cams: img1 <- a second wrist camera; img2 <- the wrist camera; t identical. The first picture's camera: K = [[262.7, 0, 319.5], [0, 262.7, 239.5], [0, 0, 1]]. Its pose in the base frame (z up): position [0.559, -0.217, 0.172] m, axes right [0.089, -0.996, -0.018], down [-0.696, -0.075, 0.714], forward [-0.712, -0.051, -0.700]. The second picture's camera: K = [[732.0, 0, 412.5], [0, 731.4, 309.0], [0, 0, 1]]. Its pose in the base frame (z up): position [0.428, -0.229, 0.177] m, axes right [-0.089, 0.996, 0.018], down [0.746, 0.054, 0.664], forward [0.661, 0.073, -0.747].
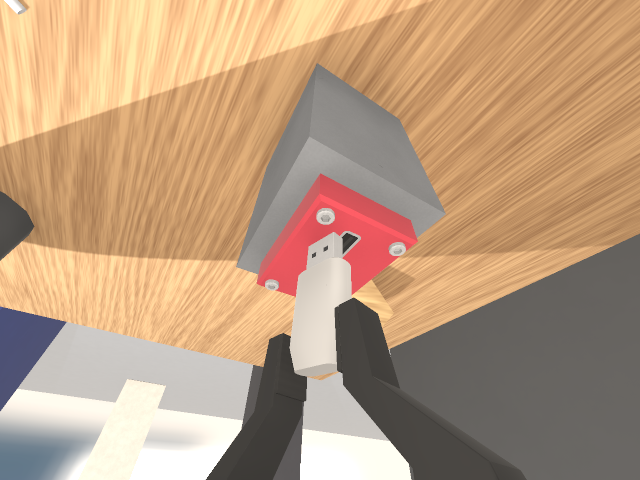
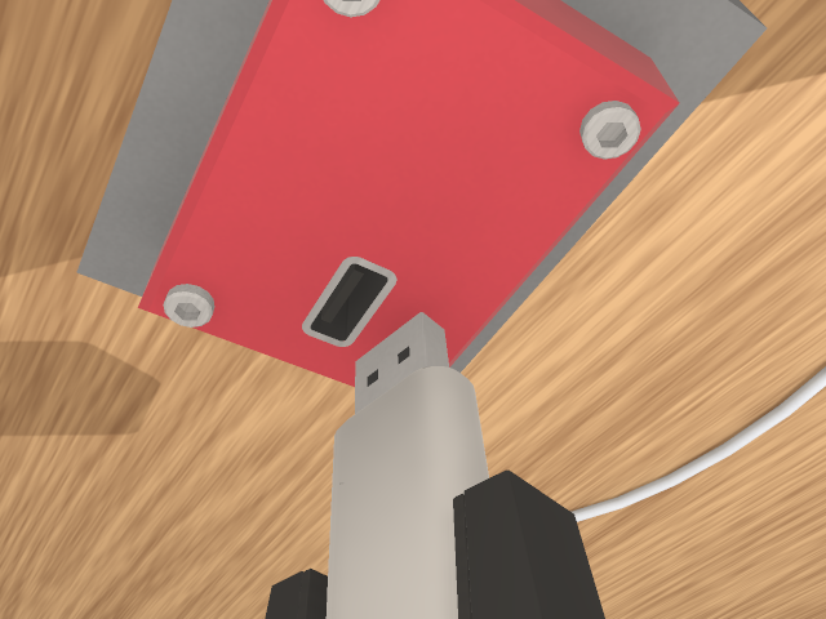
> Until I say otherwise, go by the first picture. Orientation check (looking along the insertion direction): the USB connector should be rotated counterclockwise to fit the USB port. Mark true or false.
True
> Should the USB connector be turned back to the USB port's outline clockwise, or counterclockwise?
counterclockwise
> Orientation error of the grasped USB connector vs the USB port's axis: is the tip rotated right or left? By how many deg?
right, 2.0°
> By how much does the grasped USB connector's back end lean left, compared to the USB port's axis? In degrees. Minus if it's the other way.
+2.0
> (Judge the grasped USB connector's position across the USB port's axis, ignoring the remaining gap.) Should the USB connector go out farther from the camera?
Yes
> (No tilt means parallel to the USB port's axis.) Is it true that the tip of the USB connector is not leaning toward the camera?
No
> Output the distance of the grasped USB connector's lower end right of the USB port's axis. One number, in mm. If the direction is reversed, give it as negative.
-6.2
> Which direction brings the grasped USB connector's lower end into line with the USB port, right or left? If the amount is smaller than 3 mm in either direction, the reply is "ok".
right
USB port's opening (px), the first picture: [342, 245]
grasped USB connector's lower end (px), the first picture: [325, 242]
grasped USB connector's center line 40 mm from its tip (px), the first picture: [319, 365]
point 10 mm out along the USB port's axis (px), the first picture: [343, 267]
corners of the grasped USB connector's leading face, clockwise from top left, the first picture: [308, 246], [333, 231], [342, 238], [317, 252]
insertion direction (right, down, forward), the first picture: [0.02, -0.71, 0.70]
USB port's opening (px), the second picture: [348, 304]
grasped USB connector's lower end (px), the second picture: [399, 345]
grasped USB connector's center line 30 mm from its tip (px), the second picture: [410, 549]
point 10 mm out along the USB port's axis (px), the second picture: [344, 360]
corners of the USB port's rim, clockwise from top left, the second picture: [352, 261], [390, 278], [344, 342], [308, 328]
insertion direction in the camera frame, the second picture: [-0.02, -0.66, 0.75]
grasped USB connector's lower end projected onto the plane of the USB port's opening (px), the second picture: [399, 330]
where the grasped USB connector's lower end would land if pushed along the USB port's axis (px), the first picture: [325, 236]
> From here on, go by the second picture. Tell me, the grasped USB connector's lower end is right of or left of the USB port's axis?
right
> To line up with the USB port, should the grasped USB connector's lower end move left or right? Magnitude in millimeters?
left, 6.7 mm
